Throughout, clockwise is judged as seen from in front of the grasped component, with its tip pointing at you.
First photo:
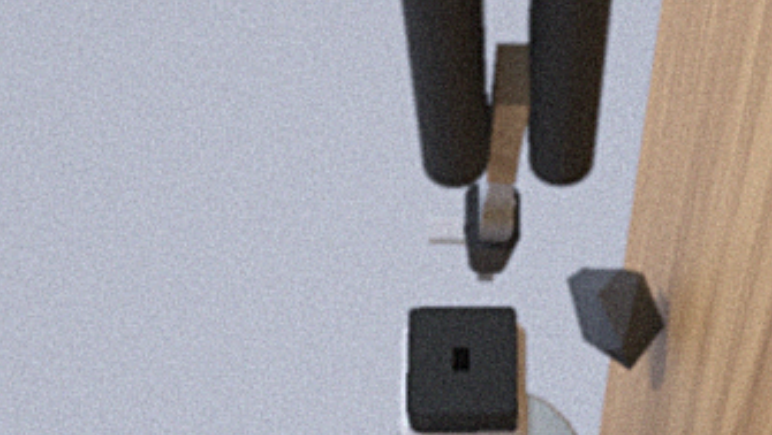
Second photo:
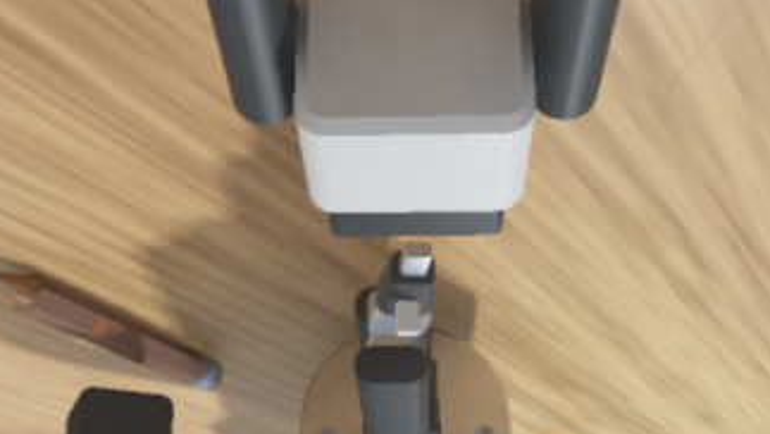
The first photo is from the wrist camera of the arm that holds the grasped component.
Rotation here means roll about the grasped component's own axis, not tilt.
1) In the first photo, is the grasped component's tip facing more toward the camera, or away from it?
Away

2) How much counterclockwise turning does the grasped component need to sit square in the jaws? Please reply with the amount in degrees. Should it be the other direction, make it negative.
0
